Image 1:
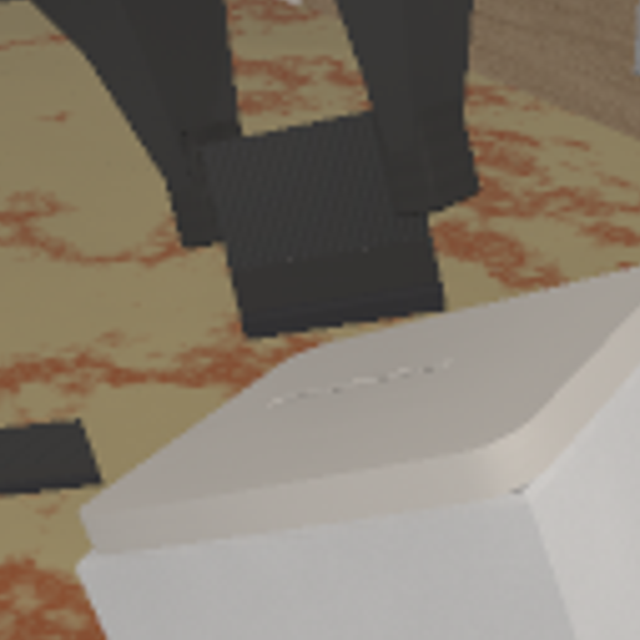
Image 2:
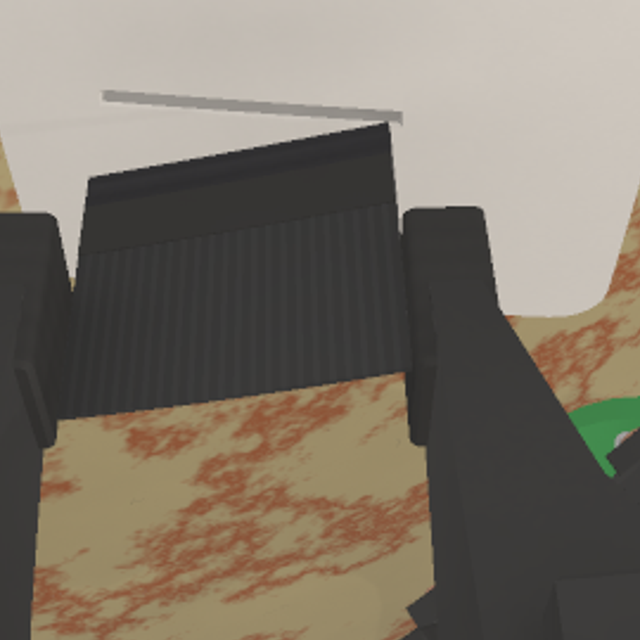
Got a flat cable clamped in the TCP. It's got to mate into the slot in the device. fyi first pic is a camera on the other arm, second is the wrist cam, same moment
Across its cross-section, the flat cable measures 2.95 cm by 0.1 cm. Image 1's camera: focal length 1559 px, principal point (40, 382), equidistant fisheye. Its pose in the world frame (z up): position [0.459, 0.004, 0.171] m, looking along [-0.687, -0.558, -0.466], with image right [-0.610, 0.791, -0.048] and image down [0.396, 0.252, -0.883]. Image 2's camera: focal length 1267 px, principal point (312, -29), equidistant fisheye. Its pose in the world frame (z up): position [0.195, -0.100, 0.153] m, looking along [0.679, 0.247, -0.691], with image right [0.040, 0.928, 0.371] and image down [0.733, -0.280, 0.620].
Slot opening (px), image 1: (357, 383)
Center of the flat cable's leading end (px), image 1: (344, 325)
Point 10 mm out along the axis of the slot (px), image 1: (330, 315)
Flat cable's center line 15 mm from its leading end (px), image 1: (319, 217)
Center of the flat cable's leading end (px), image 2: (236, 154)
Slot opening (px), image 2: (248, 108)
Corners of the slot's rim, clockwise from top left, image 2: (100, 91), (400, 113), (399, 125), (102, 103)
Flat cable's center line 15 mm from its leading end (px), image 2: (232, 276)
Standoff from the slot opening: 8 mm
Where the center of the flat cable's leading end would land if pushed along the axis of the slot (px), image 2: (247, 94)
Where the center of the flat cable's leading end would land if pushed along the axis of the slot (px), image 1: (364, 377)

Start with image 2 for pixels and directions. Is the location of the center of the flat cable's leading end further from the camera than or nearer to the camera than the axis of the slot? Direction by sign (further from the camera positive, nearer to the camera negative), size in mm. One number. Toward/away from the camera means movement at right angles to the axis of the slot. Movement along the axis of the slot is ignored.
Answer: -2

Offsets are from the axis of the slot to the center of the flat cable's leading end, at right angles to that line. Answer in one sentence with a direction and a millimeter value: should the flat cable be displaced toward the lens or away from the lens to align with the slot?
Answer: It should be displaced 2 mm away from the lens.

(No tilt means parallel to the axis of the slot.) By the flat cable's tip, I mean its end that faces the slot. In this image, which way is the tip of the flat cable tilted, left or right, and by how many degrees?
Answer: Left, 6 degrees

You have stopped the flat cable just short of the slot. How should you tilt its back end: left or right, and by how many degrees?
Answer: Left, 6°

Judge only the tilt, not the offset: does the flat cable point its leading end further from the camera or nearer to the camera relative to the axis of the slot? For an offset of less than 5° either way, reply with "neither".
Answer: Further

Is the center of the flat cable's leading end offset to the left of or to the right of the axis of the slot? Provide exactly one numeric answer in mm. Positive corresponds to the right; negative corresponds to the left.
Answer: 0

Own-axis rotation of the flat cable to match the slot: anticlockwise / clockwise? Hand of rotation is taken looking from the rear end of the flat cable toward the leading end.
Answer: Clockwise

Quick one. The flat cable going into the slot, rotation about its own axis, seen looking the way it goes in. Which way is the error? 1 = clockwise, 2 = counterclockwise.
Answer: 2

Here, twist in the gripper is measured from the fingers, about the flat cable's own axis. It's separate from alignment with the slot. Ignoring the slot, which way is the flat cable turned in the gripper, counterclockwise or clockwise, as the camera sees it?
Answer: It's turned counterclockwise in the gripper.

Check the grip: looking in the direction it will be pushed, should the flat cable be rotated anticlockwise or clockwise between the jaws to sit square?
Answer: It should be rotated clockwise between the jaws.

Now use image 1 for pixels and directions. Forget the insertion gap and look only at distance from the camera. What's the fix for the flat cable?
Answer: Move it toward the camera.

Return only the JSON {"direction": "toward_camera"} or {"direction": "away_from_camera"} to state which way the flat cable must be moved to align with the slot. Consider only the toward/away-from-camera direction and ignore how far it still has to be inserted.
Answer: {"direction": "toward_camera"}

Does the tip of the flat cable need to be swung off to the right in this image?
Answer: Yes.

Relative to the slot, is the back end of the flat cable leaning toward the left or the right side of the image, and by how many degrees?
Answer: Toward the right side, 9 degrees
